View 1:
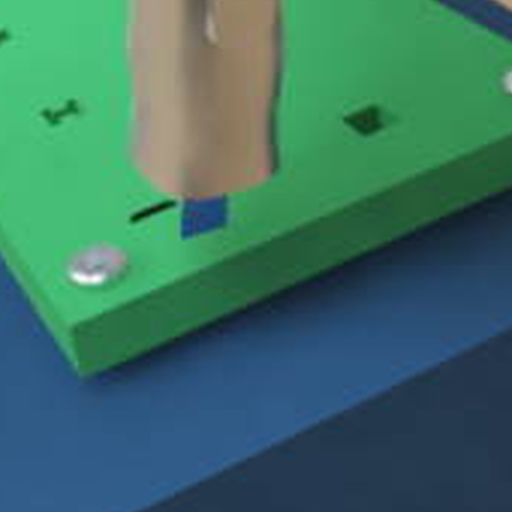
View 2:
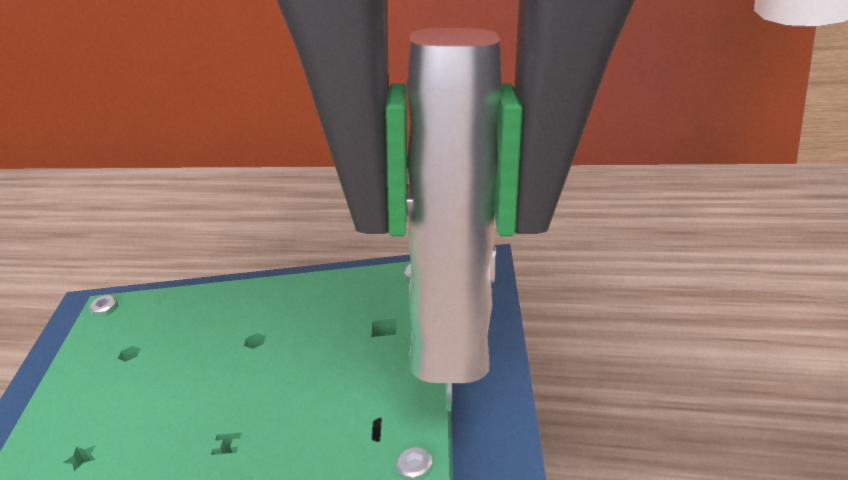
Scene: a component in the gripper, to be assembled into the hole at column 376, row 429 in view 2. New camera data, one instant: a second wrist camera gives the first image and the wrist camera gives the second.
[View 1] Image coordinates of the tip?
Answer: x=202, y=230
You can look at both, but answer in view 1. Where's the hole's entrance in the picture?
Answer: x=152, y=210
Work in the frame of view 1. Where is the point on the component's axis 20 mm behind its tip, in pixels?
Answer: x=205, y=48
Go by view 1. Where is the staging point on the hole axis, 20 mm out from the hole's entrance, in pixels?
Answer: x=116, y=41
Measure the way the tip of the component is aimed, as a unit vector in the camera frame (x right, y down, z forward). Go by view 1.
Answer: [0.00, 0.90, 0.44]
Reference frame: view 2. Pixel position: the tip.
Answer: x=448, y=402
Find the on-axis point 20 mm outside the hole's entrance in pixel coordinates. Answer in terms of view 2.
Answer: x=355, y=342
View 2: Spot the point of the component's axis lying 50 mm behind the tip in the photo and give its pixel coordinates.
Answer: x=453, y=114
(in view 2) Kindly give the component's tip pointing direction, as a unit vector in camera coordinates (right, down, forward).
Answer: [0.00, 0.90, 0.44]
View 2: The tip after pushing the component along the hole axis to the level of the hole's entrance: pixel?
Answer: x=451, y=421
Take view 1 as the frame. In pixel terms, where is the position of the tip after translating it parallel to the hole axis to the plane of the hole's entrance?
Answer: x=210, y=269
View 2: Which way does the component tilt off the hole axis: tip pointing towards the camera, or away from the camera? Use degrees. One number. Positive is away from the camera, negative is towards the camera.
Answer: -7
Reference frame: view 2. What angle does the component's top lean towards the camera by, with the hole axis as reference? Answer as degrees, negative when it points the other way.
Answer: -7
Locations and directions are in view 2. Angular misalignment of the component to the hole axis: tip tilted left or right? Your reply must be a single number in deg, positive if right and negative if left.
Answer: -9
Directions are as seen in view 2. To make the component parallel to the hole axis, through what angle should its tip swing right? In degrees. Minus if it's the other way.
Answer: +9
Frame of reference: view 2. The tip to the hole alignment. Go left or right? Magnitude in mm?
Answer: left, 12.8 mm
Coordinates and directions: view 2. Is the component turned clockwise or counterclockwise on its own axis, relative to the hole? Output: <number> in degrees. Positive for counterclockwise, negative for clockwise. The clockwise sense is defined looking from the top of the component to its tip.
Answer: +1
